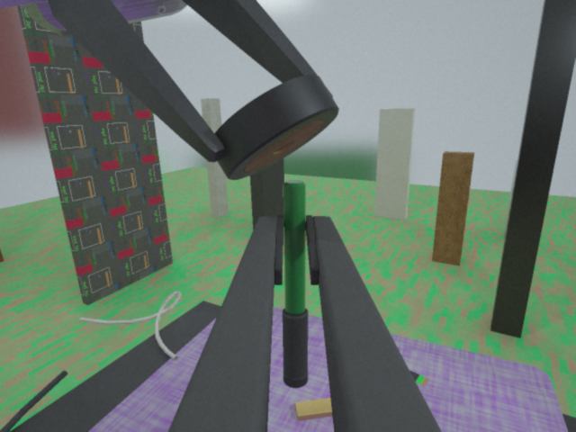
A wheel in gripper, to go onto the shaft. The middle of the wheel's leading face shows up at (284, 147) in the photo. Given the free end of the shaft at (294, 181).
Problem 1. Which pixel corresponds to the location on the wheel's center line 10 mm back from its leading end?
(270, 123)

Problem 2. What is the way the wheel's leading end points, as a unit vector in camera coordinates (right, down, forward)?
[0.52, 0.86, 0.00]

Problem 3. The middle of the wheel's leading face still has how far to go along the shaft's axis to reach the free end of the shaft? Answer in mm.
13 mm

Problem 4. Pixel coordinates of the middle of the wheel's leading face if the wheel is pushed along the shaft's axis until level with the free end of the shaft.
(284, 183)

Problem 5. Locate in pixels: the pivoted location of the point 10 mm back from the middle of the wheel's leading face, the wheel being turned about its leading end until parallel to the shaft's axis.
(284, 118)

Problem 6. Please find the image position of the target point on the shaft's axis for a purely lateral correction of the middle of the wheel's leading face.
(294, 146)

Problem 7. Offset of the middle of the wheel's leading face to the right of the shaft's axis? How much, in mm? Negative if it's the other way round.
-4

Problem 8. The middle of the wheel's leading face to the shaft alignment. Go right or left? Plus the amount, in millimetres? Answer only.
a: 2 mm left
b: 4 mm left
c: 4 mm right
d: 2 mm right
c

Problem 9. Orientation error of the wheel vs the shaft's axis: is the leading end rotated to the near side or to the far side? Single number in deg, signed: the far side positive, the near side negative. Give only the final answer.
-17

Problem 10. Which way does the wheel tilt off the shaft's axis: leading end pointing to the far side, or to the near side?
Near side

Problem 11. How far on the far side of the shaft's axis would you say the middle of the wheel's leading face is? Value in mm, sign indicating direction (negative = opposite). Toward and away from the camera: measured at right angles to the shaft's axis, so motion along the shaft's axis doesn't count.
-3

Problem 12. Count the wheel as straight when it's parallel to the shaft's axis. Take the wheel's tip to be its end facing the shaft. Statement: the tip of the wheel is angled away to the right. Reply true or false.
true
